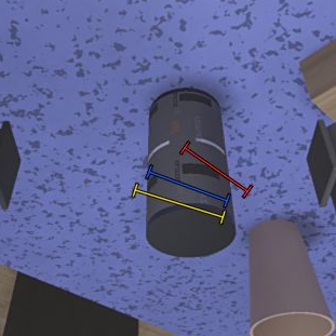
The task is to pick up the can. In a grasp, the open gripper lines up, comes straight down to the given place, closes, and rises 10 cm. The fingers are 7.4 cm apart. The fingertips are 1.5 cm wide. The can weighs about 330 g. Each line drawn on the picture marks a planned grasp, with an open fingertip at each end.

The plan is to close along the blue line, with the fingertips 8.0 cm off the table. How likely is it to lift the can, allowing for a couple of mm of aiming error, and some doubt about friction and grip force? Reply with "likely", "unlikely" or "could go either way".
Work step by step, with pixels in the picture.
Open fingertips: (149, 172) and (226, 200)
Way in: clear.
The fingers overlap it by 4.2 cm from their tips.
Width at the pads: 6.5 cm
Once gripped, the pads press on it head-on.
Weight: about 330 g
Center of mass: (187, 167), 0.1 cm horizontally from the middle of where it's gripped
The pads can hold that.
Answer: likely
